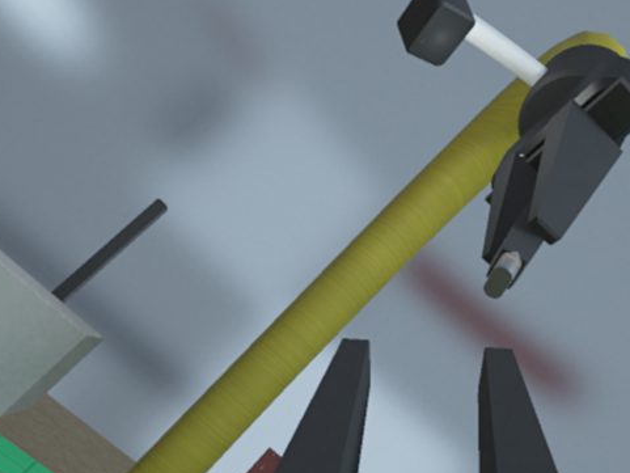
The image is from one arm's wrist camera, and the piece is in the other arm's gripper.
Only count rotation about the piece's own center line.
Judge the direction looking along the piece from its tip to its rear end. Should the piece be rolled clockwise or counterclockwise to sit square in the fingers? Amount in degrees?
clockwise, 19°
